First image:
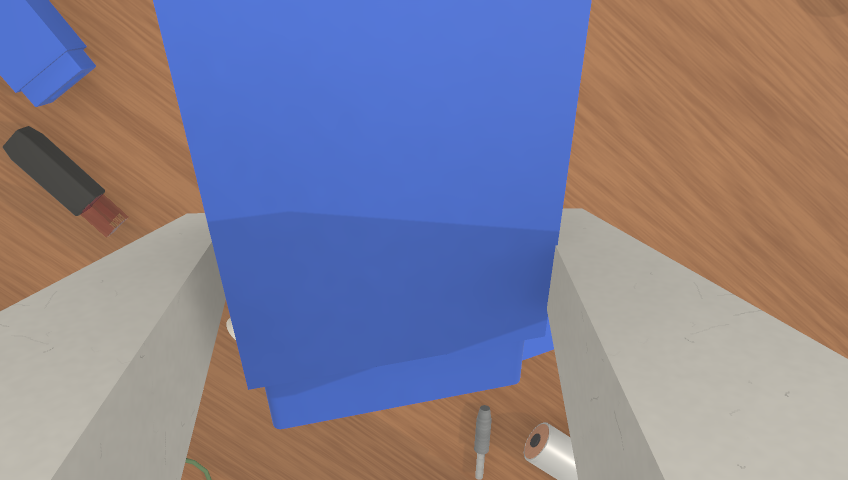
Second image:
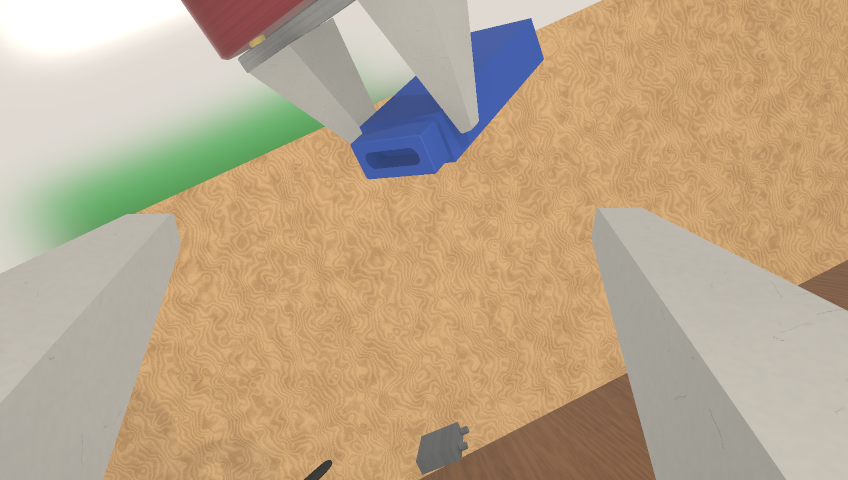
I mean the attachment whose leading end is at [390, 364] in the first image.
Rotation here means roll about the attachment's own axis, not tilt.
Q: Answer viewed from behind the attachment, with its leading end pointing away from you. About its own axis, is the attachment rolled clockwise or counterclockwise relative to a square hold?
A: Counterclockwise

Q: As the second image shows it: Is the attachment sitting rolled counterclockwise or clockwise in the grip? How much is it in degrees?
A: 12° clockwise
